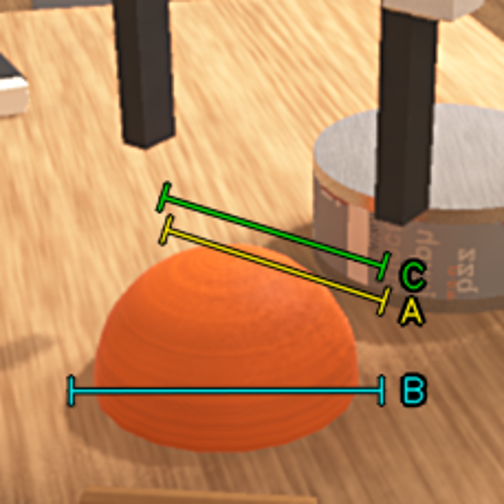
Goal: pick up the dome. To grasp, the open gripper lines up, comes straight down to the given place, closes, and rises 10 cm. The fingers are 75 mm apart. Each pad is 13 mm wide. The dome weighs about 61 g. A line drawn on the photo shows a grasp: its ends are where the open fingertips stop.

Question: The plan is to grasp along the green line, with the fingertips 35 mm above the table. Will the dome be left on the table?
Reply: Yes
